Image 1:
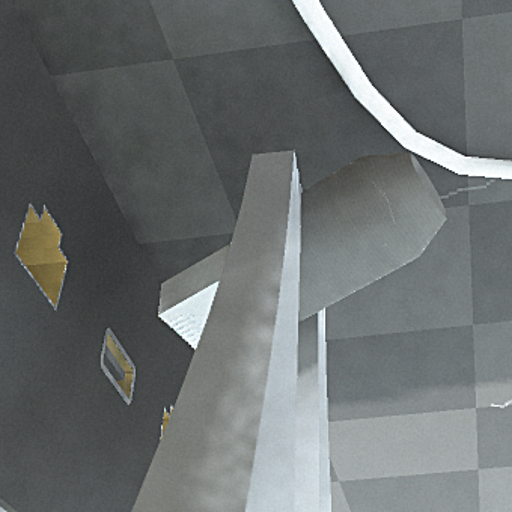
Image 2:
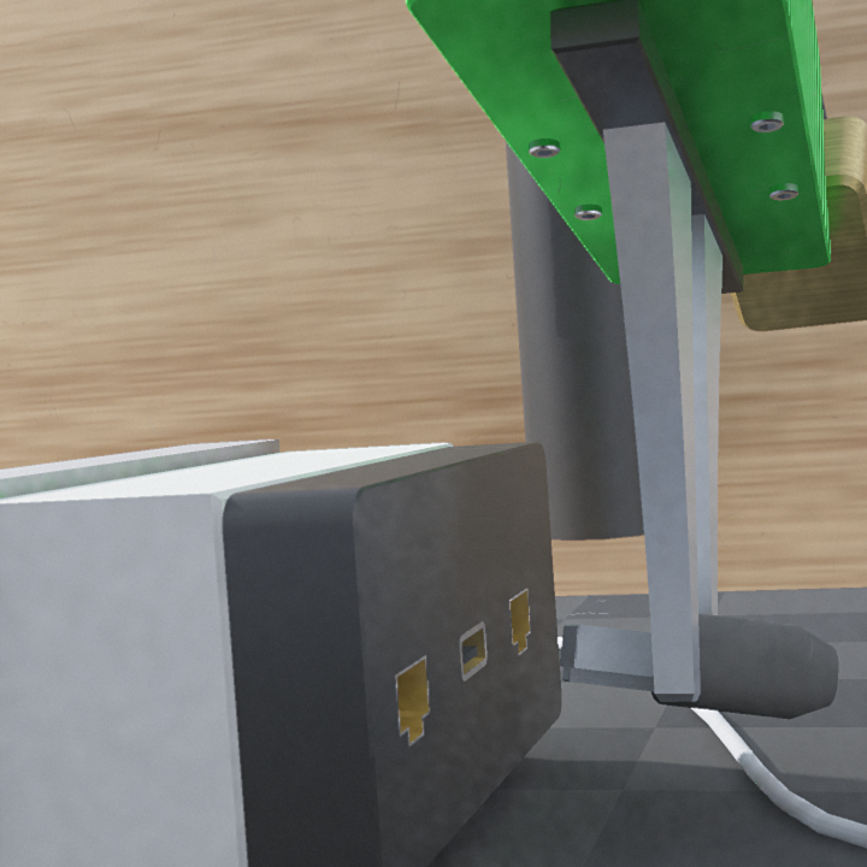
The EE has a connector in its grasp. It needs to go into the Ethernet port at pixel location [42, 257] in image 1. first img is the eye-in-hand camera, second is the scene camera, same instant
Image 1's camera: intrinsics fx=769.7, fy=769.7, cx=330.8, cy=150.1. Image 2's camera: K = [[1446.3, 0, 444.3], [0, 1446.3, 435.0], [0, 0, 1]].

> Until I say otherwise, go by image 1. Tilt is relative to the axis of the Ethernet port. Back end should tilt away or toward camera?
away
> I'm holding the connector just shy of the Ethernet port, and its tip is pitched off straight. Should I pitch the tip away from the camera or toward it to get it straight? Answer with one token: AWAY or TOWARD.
TOWARD
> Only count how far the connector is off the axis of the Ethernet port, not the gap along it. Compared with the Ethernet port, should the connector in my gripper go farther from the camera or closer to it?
It should go closer to the camera.
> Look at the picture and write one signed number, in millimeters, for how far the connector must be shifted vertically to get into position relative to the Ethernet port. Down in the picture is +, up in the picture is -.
-10.8 mm
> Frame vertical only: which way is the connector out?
Toward the bottom
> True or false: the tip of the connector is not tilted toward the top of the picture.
True
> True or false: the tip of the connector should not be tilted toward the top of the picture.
False
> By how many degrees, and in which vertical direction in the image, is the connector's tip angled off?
22.2° down
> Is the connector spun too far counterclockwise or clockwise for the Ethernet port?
Clockwise
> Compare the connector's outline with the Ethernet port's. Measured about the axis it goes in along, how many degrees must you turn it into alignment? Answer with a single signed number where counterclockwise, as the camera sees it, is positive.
+12.0 degrees
